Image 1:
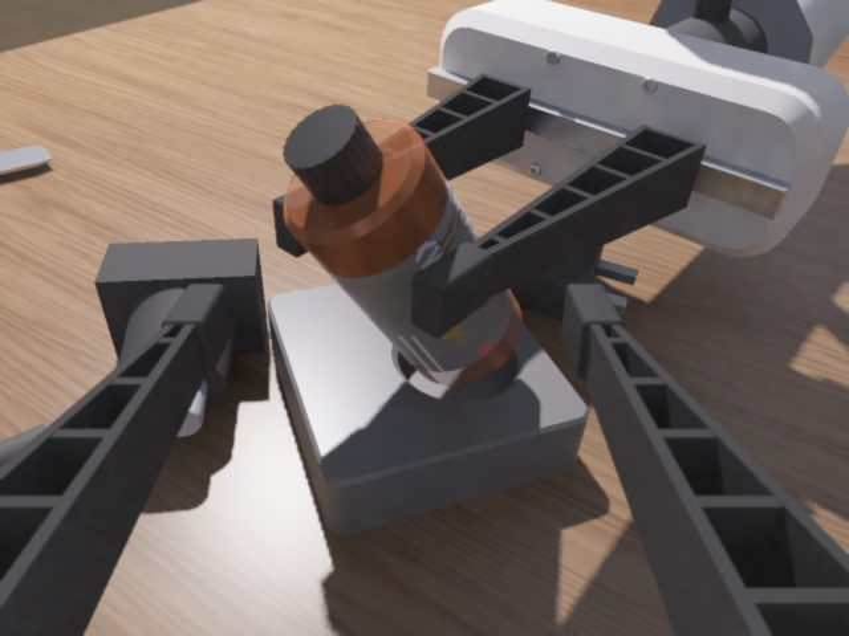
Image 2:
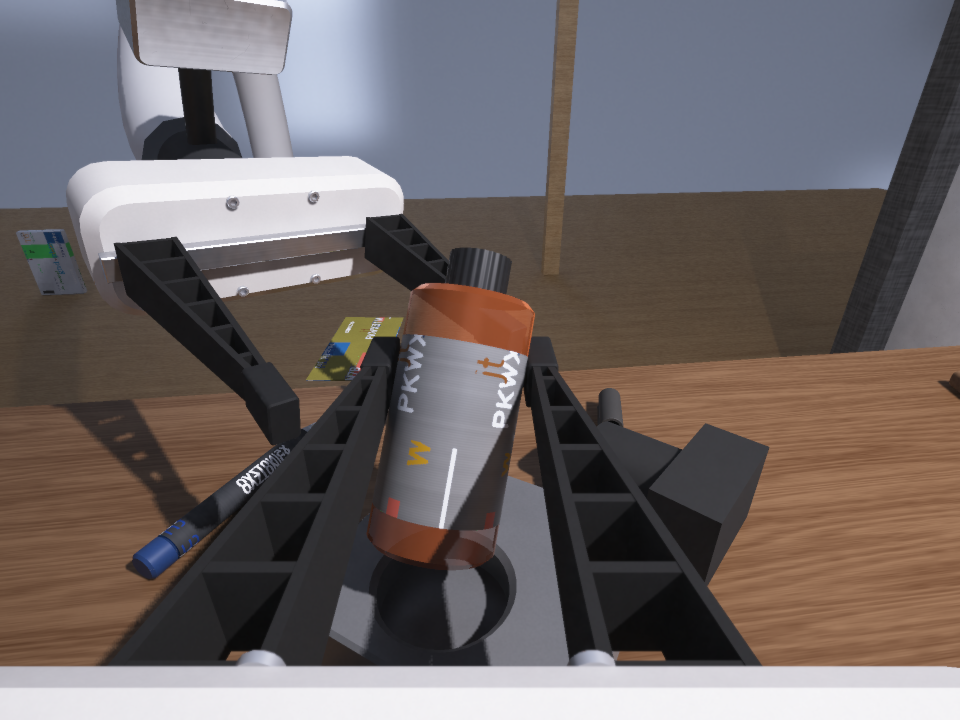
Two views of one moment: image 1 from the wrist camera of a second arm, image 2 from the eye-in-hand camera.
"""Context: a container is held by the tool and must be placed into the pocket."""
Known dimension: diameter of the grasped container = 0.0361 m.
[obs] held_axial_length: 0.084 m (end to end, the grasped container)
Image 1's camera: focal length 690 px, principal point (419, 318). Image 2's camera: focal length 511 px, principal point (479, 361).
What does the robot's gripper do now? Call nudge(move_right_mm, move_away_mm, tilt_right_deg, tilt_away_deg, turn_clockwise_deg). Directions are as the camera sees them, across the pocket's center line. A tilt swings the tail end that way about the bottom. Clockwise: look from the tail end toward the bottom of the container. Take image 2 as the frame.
nudge(3.2, -2.6, -13, -29, 0)
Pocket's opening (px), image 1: (458, 353)
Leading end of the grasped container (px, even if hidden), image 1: (465, 334)
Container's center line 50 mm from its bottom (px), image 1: (391, 233)
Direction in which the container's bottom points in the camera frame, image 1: [0.42, 0.51, 0.75]
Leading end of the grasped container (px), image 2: (429, 547)
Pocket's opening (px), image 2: (443, 581)
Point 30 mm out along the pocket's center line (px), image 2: (439, 502)
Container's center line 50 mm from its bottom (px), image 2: (460, 372)
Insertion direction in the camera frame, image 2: [0.00, 0.89, 0.46]
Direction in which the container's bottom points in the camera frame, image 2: [-0.17, 0.98, -0.05]
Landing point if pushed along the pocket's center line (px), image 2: (431, 575)
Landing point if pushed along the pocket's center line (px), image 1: (462, 362)

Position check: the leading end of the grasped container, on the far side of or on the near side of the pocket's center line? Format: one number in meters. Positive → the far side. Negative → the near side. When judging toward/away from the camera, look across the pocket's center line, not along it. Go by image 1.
-0.0038

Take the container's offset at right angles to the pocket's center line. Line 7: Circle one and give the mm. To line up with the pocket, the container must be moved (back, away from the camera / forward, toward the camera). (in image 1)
Back, away from the camera, 3.8 mm
